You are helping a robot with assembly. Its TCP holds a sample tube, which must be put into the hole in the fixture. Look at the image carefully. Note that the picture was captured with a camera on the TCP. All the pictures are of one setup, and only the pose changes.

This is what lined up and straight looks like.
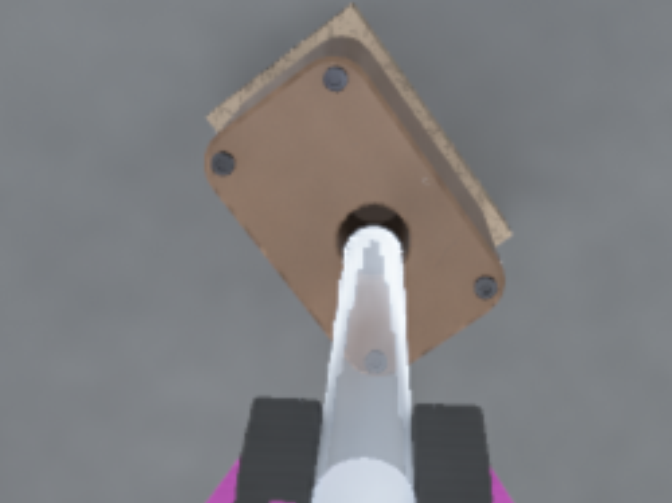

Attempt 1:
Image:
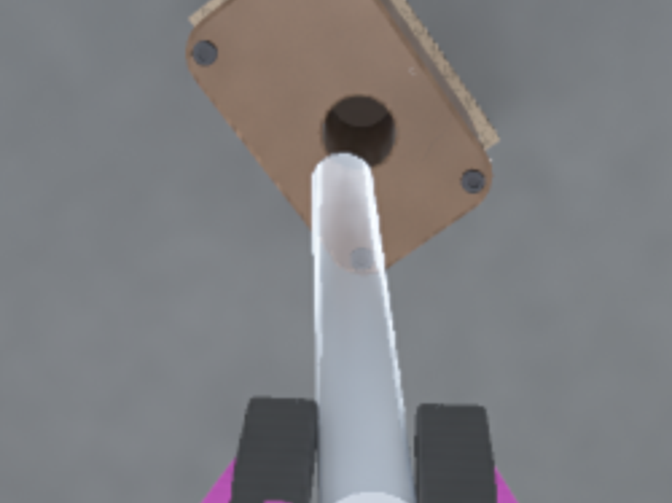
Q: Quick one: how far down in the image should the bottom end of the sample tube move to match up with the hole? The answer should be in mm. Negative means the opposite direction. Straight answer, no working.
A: -6
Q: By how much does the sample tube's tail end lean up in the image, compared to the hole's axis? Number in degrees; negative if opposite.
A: -8.6
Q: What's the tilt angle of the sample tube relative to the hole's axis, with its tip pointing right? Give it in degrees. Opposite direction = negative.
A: -3.0
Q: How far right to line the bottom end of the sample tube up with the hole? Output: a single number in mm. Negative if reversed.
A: 3
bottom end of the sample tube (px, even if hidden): (342, 179)
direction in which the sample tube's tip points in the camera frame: [-0.04, -0.51, 0.86]
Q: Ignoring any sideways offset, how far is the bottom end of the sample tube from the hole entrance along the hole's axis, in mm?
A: Unclear when looking along the axis: probably 13 to 38 mm. A look from the side would settle it.

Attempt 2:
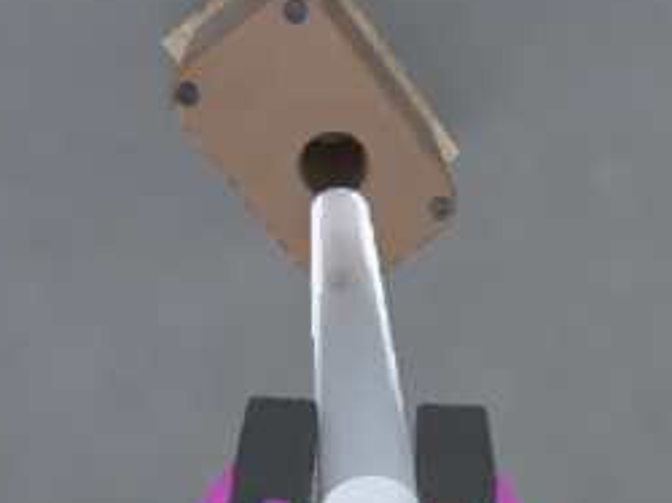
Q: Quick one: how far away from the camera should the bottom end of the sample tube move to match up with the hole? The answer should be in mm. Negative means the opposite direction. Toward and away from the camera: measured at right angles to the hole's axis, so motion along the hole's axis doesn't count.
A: -2
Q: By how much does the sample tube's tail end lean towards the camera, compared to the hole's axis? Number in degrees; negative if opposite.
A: 0.0
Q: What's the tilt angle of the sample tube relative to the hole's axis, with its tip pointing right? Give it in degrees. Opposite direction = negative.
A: -0.1
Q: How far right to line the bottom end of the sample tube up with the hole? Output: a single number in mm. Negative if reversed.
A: 0
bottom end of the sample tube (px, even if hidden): (339, 215)
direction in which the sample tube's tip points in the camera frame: [-0.04, -0.44, 0.90]
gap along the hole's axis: 28 mm

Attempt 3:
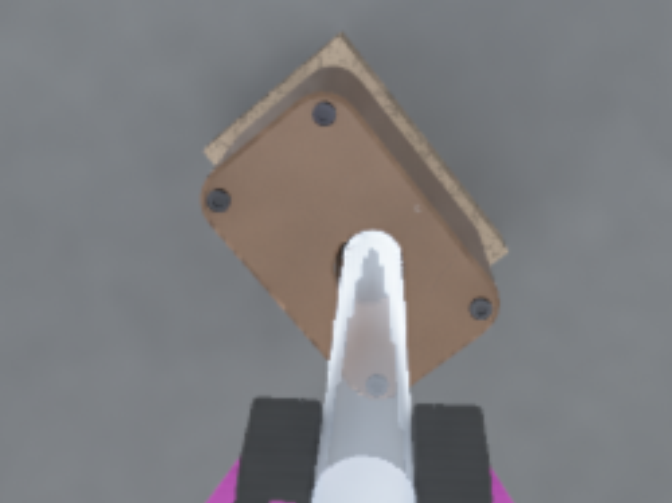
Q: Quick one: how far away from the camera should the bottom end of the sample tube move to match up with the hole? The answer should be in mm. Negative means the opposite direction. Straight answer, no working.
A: 6
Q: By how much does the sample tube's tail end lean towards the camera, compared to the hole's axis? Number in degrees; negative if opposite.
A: 0.5
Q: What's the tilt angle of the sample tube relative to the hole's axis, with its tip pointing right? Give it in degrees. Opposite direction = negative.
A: -0.1
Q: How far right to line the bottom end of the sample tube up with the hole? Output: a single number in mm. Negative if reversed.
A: -1
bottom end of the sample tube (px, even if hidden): (372, 257)
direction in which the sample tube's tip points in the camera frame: [0.03, -0.34, 0.94]
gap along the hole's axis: 14 mm

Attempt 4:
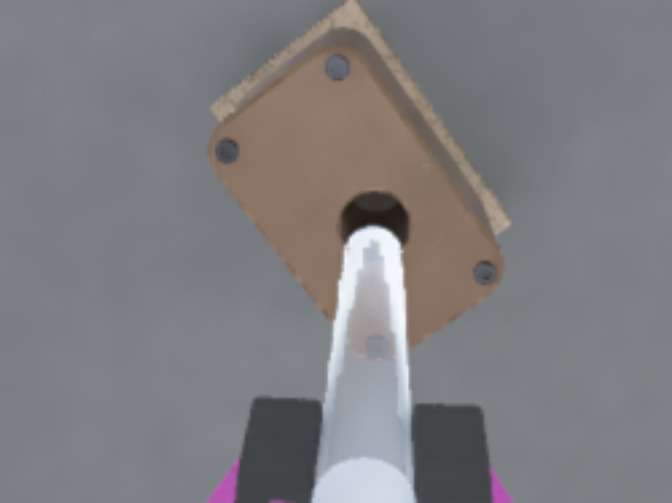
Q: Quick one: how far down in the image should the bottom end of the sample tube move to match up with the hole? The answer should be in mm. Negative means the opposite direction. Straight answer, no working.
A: -2
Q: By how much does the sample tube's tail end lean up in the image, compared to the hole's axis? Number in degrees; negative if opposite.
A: -0.1
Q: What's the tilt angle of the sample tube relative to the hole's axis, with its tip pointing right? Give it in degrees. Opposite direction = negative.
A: 0.0
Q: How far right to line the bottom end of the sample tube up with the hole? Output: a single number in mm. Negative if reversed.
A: 0
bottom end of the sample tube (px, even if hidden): (373, 254)
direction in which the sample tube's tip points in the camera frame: [0.03, -0.35, 0.94]
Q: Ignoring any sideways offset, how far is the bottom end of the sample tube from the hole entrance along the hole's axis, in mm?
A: Unclear when looking along the axis: probably 12 to 38 mm. A look from the side would settle it.

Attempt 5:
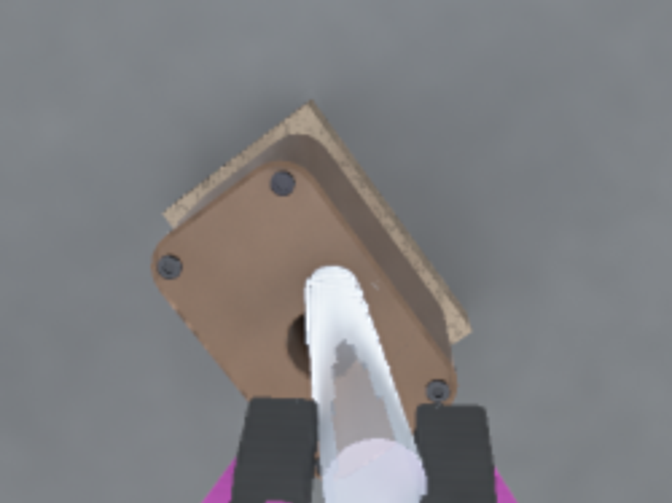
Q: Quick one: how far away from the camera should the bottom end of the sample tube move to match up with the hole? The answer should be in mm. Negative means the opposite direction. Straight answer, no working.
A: 11
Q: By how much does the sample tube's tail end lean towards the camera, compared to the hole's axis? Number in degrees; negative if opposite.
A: 3.1
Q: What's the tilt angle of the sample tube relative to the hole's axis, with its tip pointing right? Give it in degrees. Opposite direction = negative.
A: -4.6
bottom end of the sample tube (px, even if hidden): (332, 293)
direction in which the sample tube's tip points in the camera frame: [-0.06, -0.26, 0.96]
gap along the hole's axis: 1 mm
